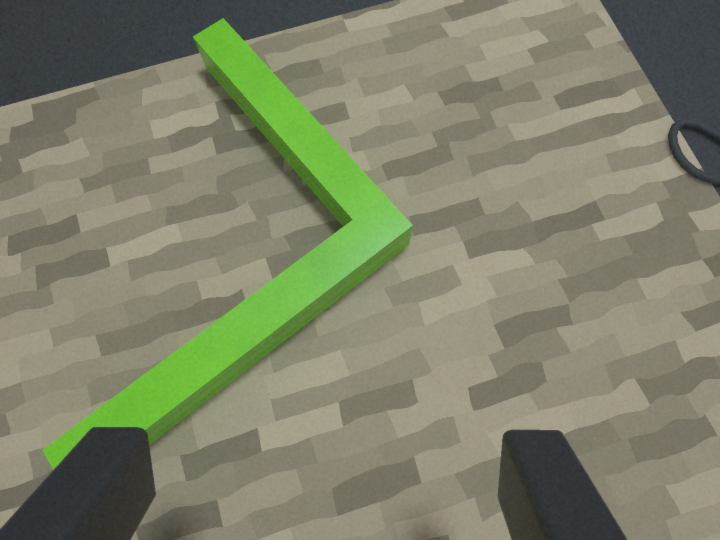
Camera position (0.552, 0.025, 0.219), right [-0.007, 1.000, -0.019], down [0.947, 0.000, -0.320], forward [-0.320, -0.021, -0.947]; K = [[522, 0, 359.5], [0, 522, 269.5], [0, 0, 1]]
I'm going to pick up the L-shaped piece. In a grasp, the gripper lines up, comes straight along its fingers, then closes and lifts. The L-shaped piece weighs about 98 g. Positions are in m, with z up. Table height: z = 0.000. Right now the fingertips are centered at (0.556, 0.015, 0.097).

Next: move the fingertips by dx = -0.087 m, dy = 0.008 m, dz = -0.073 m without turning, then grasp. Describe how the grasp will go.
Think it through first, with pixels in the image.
Open fingertips: (271, 229) and (459, 228)
Their height above the table: 0.024 m
Way in: clear.
The fingers overlap it by 0.004 m from their tips.
They meet a corner or a slope.
That's too steep for friction to hold.
Answer: It slips out of the fingers as they lift.
